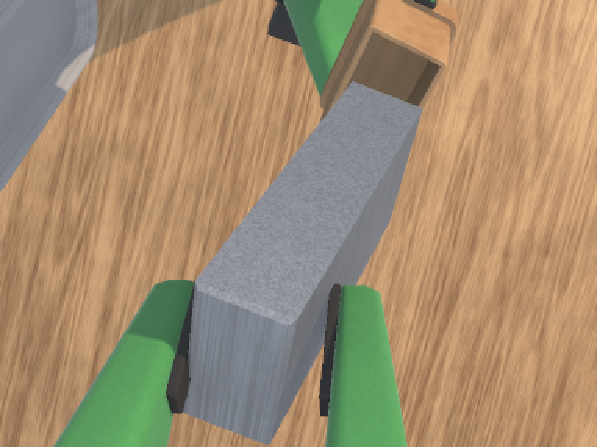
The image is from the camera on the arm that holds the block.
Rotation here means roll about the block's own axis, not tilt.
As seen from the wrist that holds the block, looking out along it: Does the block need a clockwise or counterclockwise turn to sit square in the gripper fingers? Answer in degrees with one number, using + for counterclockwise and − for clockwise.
13
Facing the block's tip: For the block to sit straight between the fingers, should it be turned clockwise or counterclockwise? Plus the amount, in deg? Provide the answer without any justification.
clockwise, 13°
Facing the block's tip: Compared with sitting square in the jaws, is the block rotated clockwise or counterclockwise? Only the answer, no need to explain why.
counterclockwise
